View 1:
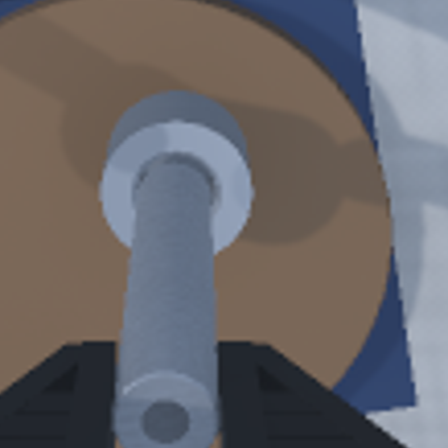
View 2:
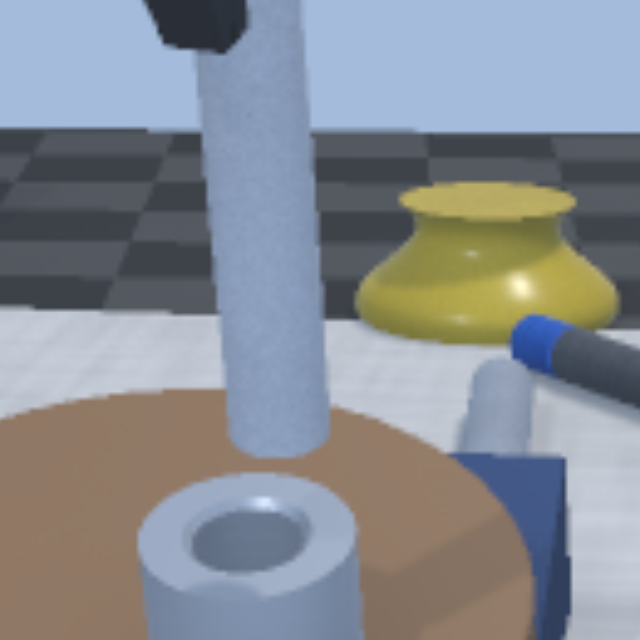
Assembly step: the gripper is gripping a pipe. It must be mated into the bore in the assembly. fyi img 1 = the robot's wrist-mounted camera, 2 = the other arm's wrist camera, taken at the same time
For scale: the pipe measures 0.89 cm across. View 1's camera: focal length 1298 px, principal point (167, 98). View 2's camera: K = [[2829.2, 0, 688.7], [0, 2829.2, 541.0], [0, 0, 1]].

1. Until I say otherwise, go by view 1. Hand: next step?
Shift the pipe 4.0 mm farther from the camera. Then push it straight in.
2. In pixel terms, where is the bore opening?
(176, 193)
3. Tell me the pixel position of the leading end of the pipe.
(174, 198)
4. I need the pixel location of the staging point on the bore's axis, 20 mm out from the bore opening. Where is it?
(175, 255)
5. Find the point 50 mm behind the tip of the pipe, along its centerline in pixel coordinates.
(166, 410)
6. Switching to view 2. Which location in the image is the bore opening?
(247, 534)
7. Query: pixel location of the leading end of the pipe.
(280, 430)
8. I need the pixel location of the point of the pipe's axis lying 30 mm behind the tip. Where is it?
(255, 127)
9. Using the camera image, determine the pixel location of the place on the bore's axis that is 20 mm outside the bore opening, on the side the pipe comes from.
(229, 348)
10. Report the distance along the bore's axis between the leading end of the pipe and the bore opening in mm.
12.0 mm
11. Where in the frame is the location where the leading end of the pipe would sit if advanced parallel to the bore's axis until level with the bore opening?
(289, 539)
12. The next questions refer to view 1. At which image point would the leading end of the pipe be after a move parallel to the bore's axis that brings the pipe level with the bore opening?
(175, 164)
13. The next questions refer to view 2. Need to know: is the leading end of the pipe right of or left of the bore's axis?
right
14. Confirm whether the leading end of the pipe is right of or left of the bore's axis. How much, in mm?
right, 3.8 mm
